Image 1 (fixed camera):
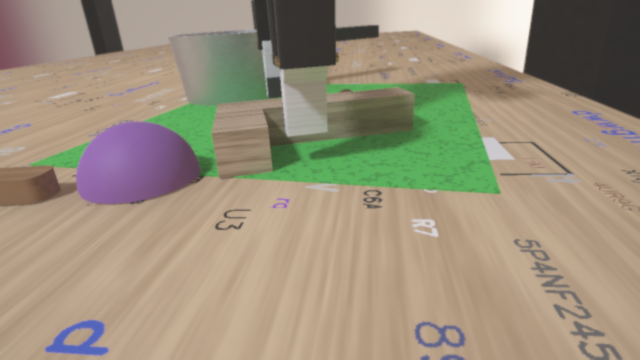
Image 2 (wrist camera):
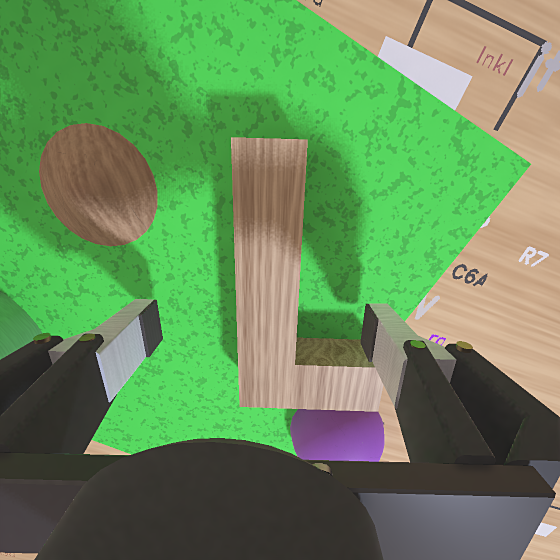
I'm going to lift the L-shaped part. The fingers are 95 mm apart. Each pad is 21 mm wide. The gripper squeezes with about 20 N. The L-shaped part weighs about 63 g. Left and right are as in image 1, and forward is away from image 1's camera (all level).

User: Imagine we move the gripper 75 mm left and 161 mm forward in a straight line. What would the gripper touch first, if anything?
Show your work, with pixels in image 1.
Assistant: Path of the gripper's tip: [291, 110] to [229, 78]
Height above the table: 17 mm to 17 mm
After 33 mm, a finger hits the L-shaped part at [299, 104].
Answer: The L-shaped part
